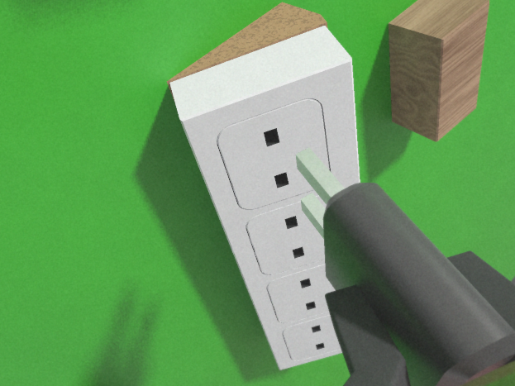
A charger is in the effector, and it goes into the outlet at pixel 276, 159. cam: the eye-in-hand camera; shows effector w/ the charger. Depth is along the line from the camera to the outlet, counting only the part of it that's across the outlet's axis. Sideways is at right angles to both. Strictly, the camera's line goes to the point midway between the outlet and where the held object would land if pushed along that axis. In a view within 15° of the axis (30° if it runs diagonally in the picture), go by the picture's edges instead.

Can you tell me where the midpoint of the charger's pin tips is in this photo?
[304, 180]
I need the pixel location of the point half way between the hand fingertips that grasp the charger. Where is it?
[400, 292]
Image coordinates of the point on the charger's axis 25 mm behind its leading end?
[360, 250]
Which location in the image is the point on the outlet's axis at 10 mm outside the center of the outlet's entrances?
[286, 179]
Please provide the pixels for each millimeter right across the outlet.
2.9
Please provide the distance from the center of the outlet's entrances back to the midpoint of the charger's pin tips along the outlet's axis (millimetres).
29.9
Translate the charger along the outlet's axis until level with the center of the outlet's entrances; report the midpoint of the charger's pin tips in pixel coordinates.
[272, 116]
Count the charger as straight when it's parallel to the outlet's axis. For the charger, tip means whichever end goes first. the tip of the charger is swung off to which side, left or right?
left
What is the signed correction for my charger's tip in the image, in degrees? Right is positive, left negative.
10°
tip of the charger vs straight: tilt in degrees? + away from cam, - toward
-10°
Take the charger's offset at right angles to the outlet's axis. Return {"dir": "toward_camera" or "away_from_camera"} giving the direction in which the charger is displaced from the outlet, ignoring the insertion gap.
{"dir": "toward_camera"}
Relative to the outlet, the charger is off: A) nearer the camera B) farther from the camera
A
